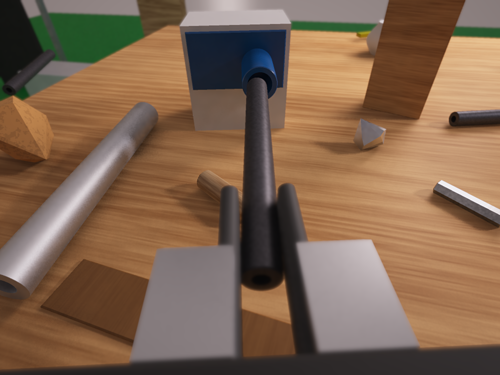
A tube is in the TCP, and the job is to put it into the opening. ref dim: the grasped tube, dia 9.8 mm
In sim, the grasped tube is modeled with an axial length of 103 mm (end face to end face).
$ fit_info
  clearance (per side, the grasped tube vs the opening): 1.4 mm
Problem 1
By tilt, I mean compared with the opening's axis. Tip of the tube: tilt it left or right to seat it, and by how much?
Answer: Left by 2°
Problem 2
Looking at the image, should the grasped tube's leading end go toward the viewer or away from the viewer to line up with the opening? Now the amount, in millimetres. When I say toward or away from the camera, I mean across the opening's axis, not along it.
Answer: away, 2 mm
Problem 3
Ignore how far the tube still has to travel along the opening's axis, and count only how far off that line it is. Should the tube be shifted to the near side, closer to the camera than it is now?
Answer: No
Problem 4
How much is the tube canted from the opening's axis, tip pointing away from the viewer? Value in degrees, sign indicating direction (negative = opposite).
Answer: -1
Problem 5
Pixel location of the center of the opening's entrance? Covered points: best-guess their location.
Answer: (259, 84)
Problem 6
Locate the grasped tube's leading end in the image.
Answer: (256, 87)
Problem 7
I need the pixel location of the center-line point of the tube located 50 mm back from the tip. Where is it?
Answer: (258, 144)
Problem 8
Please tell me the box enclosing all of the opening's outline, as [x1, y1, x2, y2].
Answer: [247, 72, 272, 96]
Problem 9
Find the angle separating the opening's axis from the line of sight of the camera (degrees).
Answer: 21 degrees
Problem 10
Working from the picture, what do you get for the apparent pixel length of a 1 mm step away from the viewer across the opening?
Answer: 1.9
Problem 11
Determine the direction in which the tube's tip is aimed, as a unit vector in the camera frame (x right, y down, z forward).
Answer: [0.01, -0.66, 0.75]
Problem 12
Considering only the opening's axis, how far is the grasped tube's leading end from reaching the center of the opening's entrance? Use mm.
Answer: 8 mm
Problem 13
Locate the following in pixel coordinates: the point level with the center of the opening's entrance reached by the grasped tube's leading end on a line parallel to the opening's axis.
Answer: (256, 81)
